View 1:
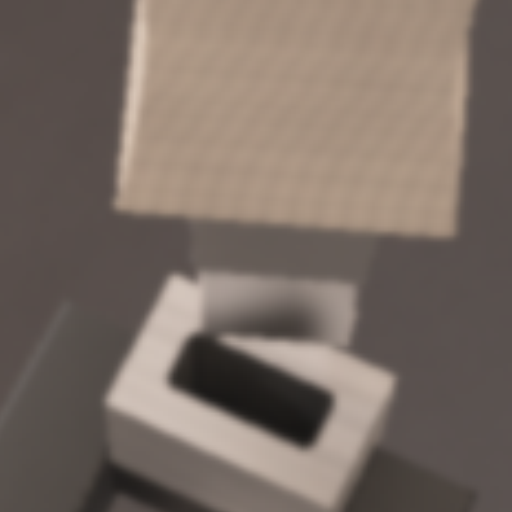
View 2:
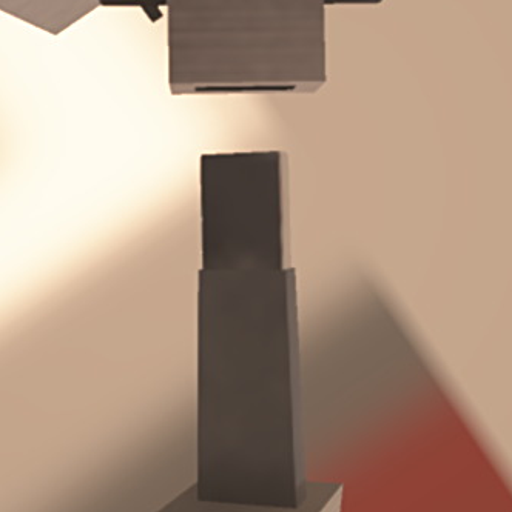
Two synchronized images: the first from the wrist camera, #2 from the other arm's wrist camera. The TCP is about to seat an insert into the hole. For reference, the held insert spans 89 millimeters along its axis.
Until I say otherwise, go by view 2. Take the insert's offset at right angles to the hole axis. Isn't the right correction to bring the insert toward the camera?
Yes

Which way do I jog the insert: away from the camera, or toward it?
toward

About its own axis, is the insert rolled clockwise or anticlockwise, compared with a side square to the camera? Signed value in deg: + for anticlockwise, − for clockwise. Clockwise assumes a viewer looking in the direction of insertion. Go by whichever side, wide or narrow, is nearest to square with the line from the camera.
18.5

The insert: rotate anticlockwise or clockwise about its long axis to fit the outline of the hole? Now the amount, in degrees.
Clockwise, 21.3°

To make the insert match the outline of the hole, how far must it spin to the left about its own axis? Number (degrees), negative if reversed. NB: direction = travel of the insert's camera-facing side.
-21.3
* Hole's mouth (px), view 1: (250, 389)
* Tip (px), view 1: (276, 318)
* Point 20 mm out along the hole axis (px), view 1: (257, 303)
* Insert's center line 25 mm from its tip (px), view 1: (287, 192)
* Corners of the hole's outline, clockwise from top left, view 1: (191, 325), (341, 395), (311, 454), (160, 384)
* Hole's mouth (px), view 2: (245, 88)
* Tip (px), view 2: (243, 152)
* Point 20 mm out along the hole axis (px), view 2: (248, 249)
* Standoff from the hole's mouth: 7.8 mm
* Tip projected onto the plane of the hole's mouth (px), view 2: (242, 91)
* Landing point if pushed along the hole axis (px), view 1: (272, 351)

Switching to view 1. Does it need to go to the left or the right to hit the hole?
left

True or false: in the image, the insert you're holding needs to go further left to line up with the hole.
True
